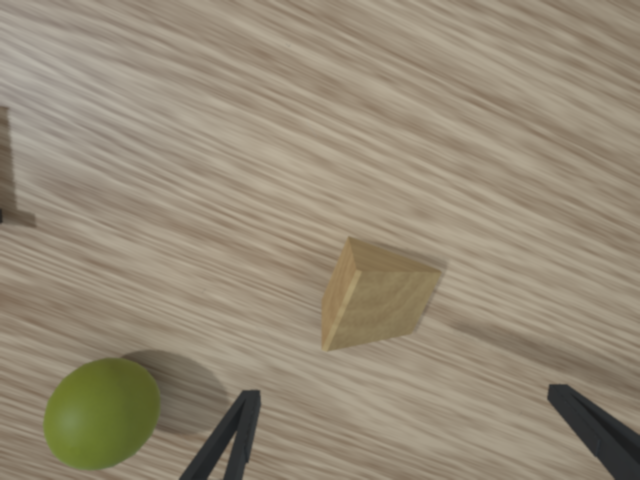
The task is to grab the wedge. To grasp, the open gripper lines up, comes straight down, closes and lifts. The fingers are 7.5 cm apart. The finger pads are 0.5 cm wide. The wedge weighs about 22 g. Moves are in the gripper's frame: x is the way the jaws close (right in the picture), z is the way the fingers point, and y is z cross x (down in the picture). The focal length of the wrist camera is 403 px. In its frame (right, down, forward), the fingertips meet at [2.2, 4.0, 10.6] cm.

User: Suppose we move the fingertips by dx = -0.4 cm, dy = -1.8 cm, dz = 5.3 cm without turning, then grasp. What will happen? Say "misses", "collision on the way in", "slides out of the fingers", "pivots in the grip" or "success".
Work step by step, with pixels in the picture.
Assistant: Open fingertips: [268, 265] and [467, 260]
Their height above the table: 3.0 cm
Way in: clear.
The fingers overlap it by 1.5 cm from their tips.
They meet a corner or a slope.
That's too steep for friction to hold.
Answer: slides out of the fingers

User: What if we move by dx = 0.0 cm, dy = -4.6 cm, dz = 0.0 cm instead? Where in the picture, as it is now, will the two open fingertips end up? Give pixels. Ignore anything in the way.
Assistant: [248, 225] and [572, 217]
